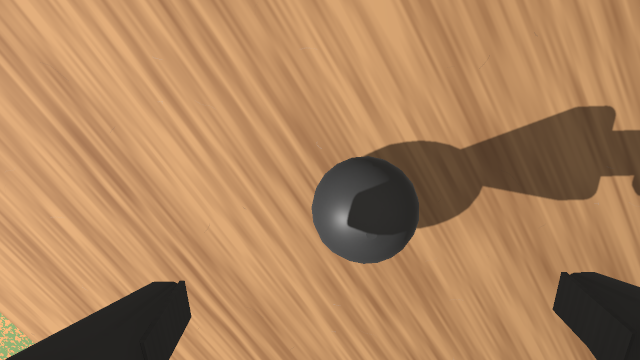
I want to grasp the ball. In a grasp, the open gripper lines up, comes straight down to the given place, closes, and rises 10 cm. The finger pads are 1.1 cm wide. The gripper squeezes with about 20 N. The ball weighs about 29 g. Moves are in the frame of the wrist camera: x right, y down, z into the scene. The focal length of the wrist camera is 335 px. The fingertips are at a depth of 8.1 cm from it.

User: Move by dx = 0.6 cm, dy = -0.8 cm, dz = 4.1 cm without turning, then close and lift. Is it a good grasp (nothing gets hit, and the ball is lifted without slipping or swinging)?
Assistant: No.

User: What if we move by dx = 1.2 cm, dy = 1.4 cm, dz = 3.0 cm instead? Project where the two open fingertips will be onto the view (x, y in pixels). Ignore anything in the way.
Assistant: (260, 307) and (528, 301)
